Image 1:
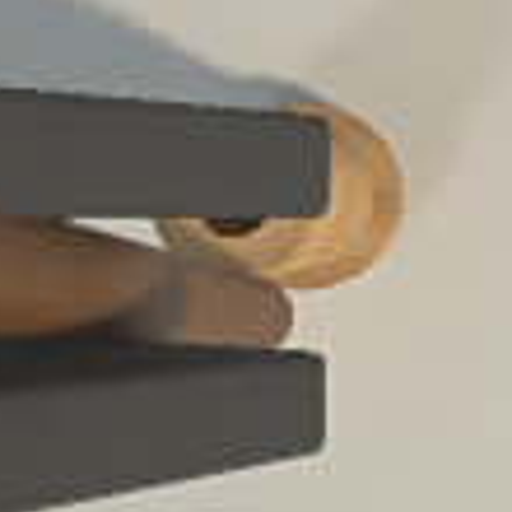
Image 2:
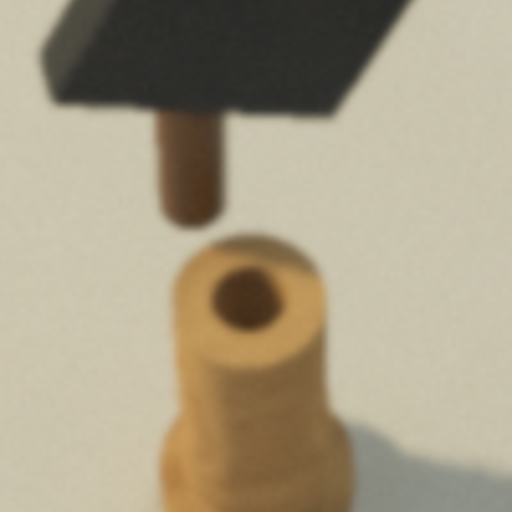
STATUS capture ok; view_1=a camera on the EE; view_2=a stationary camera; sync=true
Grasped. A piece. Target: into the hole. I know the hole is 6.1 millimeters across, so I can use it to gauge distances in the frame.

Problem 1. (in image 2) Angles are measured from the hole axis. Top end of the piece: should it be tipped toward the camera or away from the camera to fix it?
away

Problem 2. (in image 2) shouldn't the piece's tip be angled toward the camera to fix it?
yes

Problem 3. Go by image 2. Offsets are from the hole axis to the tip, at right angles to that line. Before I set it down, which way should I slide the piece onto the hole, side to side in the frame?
Right

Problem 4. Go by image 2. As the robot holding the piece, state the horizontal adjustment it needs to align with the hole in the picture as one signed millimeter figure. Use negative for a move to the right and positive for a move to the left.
-4 mm

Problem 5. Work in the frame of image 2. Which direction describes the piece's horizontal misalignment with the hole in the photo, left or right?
Left

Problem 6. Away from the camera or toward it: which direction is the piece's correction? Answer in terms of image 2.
Toward the camera.
